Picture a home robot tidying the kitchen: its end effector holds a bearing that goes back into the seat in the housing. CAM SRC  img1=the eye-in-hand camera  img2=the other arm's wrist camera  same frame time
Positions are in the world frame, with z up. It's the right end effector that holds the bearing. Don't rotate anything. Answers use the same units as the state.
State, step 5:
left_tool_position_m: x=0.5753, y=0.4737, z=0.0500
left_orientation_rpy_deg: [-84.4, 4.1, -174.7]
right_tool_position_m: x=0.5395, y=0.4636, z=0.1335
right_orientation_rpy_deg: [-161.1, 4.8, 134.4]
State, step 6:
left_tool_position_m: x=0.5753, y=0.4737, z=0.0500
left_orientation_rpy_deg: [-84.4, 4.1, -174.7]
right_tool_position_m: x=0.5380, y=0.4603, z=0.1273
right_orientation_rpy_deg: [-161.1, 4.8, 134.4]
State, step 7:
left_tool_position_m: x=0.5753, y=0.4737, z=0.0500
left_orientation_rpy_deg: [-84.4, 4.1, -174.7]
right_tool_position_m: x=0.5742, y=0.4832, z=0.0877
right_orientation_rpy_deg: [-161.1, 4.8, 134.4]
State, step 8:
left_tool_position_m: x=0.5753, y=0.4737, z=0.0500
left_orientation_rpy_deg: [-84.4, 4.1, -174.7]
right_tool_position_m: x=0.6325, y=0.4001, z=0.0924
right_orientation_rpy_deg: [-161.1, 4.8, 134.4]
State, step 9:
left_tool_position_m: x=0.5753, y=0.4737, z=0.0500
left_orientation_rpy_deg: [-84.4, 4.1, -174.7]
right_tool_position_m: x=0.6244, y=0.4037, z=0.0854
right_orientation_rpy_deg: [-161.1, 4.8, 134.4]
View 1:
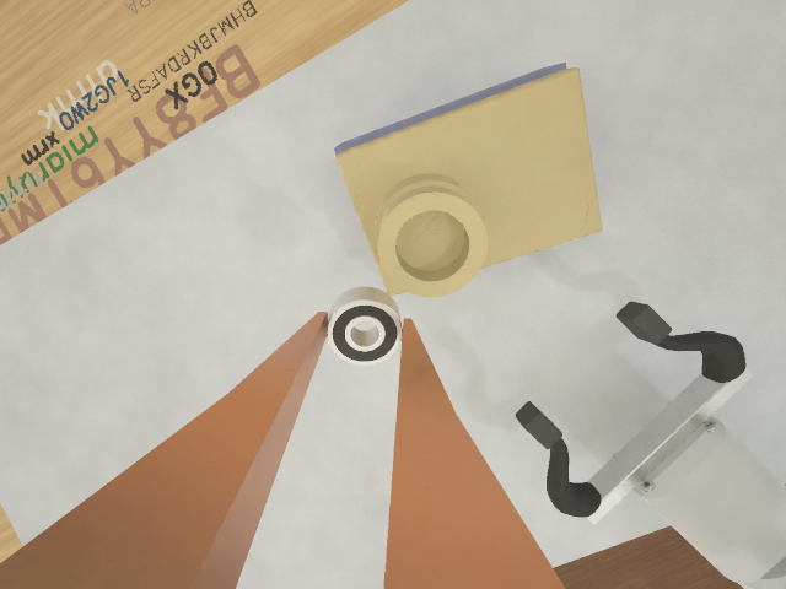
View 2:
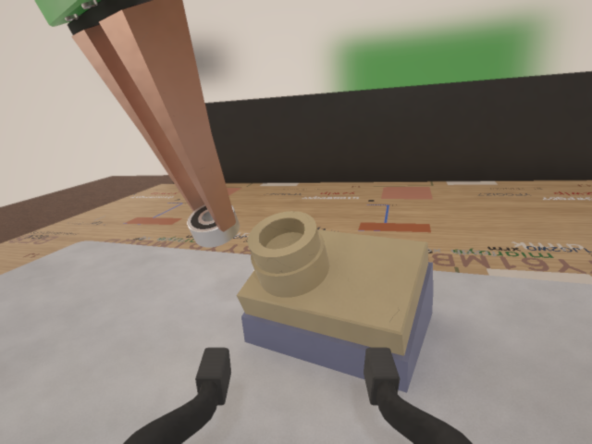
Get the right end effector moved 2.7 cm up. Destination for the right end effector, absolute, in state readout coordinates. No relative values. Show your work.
Now at x=0.6244, y=0.4037, z=0.0854
Move by x=0.0000, y=0.0000, z=0.0270
x: 0.6244 + 0.0000 = 0.6244
y: 0.4037 + 0.0000 = 0.4037
z: 0.0854 + 0.0270 = 0.1124
=> x=0.6244, y=0.4037, z=0.1124
